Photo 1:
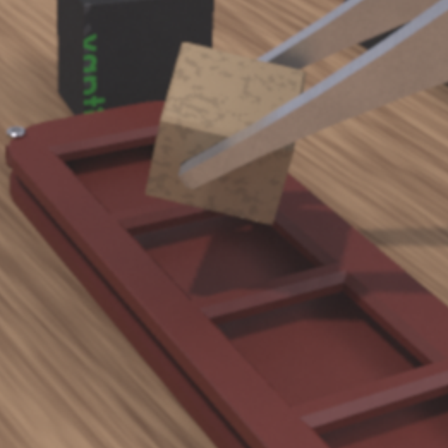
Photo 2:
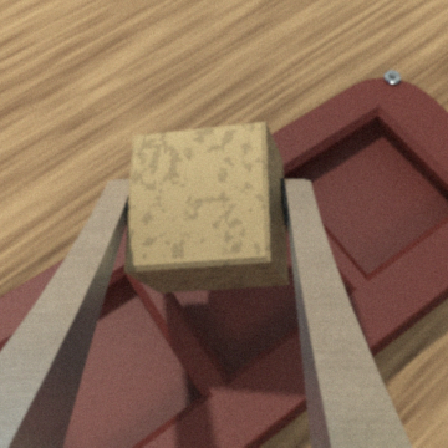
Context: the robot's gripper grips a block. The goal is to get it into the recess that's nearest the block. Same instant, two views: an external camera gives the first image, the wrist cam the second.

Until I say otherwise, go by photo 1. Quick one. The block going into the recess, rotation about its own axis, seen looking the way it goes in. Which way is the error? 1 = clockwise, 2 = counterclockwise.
1
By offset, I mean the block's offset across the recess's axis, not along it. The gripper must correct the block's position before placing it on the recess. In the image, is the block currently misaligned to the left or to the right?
To the left
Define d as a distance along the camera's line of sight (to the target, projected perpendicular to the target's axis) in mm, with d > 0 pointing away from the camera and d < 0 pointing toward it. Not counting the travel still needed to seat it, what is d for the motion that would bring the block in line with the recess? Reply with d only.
5
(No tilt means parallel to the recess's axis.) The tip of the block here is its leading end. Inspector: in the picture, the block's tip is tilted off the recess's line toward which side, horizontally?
Left
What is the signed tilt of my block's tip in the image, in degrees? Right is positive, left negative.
-9°
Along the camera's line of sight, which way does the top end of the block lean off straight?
Toward the camera
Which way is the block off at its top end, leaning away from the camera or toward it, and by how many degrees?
Toward the camera, 13°
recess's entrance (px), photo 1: [225, 241]
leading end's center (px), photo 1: [217, 170]
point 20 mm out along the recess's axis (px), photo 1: [229, 168]
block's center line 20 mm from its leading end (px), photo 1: [233, 105]
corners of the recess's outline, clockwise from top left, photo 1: [126, 222], [252, 193], [327, 260], [194, 294]
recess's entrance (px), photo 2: [246, 271]
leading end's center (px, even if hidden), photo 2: [223, 225]
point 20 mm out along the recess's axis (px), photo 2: [246, 238]
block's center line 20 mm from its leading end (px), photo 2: [200, 199]
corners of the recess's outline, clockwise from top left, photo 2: [149, 256], [261, 185], [346, 287], [228, 374]
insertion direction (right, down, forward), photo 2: [0.00, 0.59, 0.81]
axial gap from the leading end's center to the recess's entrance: 0.022 m
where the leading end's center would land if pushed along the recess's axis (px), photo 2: [225, 263]
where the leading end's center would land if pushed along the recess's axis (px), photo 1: [213, 251]
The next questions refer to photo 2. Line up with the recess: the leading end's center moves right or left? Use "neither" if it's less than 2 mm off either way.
right
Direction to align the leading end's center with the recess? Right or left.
right
